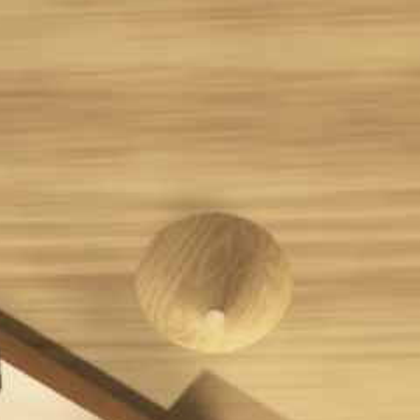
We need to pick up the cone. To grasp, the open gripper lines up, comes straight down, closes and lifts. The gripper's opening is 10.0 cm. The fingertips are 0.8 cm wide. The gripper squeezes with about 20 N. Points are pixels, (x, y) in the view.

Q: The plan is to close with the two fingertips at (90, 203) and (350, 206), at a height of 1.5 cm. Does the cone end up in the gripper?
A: No.
